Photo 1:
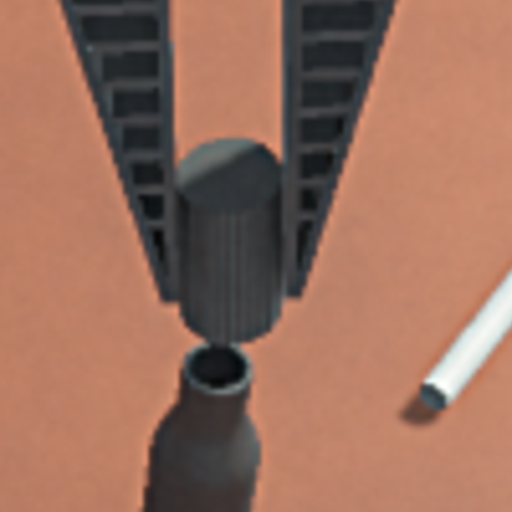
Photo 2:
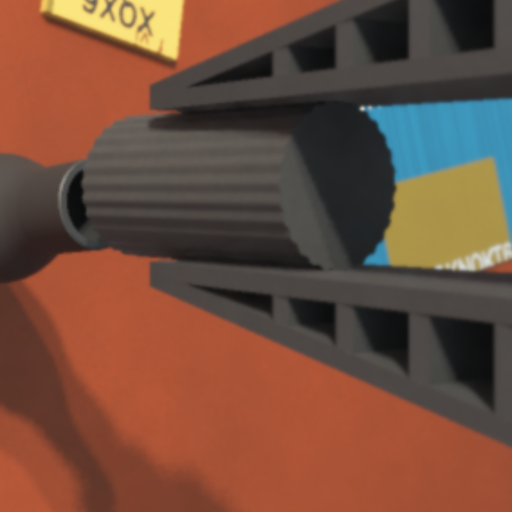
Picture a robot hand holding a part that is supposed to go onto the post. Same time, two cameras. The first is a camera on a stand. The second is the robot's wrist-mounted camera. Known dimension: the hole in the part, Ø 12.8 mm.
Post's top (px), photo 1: (217, 366)
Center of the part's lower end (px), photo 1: (230, 307)
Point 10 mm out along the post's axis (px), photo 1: (223, 326)
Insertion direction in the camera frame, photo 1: [0.03, 0.56, 0.83]
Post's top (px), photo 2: (97, 203)
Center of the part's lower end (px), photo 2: (137, 185)
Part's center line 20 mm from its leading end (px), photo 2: (256, 185)
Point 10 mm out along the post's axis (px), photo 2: (146, 196)
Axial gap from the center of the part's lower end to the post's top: 11.8 mm
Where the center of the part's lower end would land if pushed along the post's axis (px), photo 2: (79, 195)
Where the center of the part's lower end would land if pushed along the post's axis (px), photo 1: (224, 354)
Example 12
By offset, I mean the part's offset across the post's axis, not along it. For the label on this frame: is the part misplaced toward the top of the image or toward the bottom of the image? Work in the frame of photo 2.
Top
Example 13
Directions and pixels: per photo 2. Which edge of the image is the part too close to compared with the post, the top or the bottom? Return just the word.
top
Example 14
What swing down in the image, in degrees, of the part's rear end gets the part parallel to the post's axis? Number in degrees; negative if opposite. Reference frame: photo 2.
-6
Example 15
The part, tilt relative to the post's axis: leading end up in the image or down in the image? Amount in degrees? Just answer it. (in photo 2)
6 deg up
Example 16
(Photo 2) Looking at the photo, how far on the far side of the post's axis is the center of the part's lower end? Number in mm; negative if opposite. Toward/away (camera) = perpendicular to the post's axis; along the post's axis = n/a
-2.6
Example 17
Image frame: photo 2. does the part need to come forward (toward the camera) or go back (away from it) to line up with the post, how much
back, 2.6 mm
